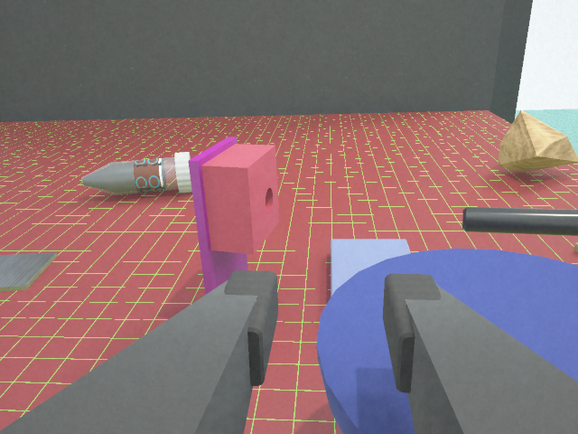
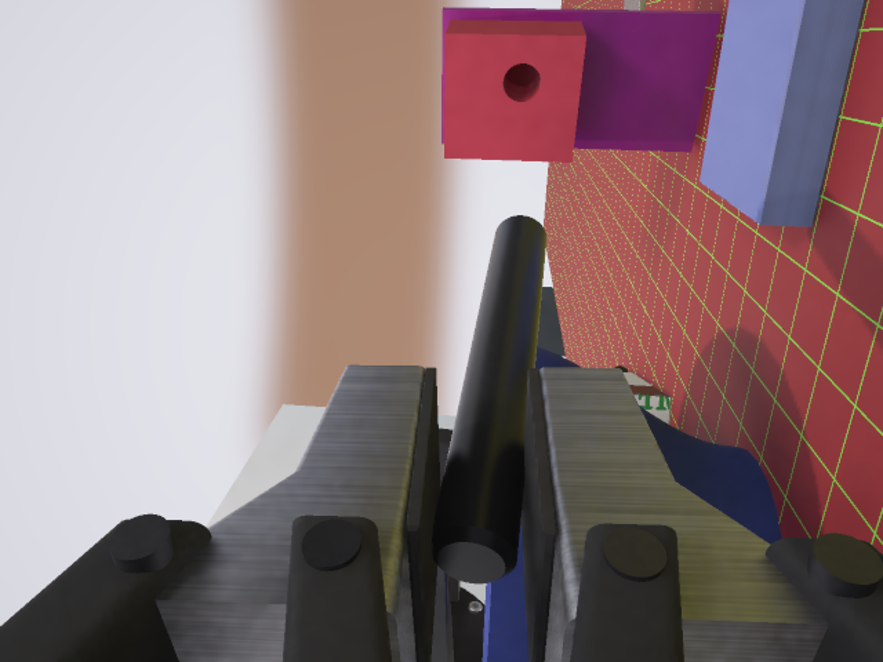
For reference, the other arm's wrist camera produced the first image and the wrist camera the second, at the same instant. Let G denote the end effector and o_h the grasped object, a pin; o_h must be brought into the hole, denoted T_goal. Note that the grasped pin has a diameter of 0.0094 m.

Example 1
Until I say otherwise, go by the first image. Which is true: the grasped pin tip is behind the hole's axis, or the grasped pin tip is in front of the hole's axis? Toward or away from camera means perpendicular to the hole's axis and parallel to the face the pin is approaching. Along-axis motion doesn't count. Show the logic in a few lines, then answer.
The first image: tip at [462, 219], hole at [269, 199]
The second image: tip at [521, 235], hole at [522, 83]
Let g be the gap along the axis, d the offset away from the first image's camera, and s the offset downward in the first image
s ≈ 2.4 mm
In the first image it looks 74.0 mm out along the axis: 0.95 g + 0.32 d = 74.0
In the second image it looks 26.3 mm out along the axis: 0.25 g - 0.86 d + 0.44 s = 26.3
Solving: g = 80.0 mm, d = -6.1 mm
Answer: in front
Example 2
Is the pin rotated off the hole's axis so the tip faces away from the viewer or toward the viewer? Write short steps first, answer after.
If it were straight, the pin would be seen about 95° from end-on
It's seen about 90° from end-on
Its back end leans 95 - 90 = 5° toward the viewer, so its tip points away from the viewer
Answer: away
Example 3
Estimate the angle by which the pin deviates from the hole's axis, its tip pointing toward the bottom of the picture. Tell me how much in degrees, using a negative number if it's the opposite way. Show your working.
Tip at [462, 219]
30 mm back along its center line: [552, 221]
If it were straight, that would be at [550, 225]
The difference has a component of 4.0 px toward the top of the picture
At about 2.78 px/mm, that's 4.0 / 2.78 = 1.4 mm
Its back end leans asin(1.4 / 30) = 3° that way, so its tip points toward the bottom of the picture
Answer: +3
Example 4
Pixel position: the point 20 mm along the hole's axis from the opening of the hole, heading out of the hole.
[313, 202]
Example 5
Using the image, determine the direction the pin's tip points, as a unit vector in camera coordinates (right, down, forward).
[-0.94, -0.03, 0.35]
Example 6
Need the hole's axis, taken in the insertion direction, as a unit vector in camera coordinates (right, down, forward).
[-0.96, -0.08, 0.27]
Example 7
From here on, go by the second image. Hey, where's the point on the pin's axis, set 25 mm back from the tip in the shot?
[508, 315]
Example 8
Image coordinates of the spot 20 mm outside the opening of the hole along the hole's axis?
[522, 104]
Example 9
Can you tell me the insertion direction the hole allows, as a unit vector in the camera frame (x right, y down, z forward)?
[0.10, -0.56, 0.82]
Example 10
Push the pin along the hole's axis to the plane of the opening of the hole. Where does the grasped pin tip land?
[520, 106]
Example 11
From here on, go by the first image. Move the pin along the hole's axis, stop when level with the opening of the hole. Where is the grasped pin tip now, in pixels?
[264, 204]
